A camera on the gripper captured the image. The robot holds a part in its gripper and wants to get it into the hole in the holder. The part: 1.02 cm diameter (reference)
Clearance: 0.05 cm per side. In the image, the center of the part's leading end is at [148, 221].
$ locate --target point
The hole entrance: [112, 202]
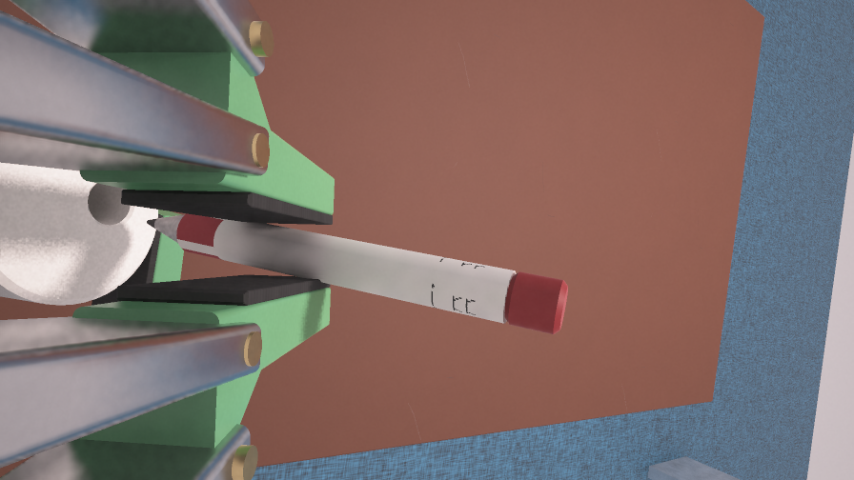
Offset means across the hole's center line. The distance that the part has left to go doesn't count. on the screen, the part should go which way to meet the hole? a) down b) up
b
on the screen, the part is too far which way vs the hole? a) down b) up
a
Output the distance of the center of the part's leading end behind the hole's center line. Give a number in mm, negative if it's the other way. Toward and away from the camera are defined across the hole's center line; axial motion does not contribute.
4.5
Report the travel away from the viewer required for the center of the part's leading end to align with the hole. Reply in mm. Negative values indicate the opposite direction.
-4.5
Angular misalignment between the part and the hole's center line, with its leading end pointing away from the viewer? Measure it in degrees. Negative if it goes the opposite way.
-1
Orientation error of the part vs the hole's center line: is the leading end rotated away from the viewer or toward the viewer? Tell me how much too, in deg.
toward, 1°
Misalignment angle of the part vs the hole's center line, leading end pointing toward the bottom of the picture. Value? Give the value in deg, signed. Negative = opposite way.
-6
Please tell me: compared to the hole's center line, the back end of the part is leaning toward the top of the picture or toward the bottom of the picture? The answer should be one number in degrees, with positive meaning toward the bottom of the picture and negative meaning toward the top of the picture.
6
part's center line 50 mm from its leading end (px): [322, 258]
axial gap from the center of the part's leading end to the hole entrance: 7.0 mm
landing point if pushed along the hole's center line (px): [127, 220]
